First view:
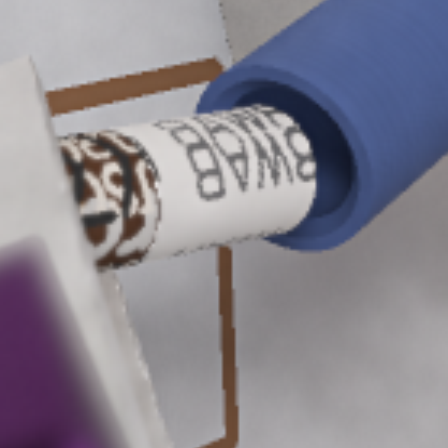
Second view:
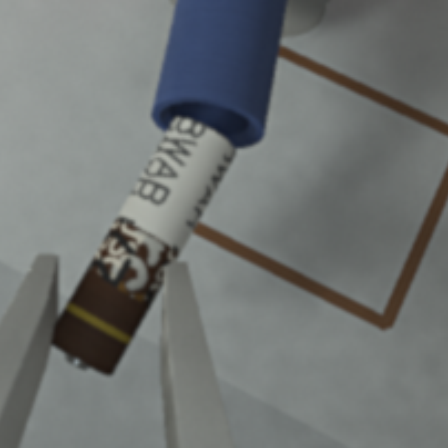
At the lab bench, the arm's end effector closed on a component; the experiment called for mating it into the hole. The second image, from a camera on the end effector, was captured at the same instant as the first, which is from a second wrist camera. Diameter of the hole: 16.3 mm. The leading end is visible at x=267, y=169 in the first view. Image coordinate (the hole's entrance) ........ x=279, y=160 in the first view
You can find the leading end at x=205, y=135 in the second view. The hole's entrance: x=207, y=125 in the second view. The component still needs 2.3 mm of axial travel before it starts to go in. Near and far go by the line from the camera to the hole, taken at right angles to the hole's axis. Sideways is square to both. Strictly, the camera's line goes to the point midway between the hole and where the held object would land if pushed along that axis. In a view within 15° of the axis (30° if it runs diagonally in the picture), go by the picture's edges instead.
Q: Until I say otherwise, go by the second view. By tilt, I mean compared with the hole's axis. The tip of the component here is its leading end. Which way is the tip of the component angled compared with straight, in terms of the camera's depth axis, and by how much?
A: Toward the camera, 8°
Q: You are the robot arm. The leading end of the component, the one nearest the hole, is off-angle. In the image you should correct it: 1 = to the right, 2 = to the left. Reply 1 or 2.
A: 2
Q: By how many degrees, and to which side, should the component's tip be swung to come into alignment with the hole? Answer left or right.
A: 18 degrees, left
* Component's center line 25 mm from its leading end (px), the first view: x=99, y=201
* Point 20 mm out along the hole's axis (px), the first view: x=174, y=243
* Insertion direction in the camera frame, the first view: [0.70, -0.43, 0.57]
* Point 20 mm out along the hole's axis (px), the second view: x=188, y=219
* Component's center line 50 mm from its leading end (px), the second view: x=78, y=359
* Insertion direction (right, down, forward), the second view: [0.20, -0.93, 0.31]
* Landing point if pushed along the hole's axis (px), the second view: x=207, y=125
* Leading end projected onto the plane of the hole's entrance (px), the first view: x=278, y=160
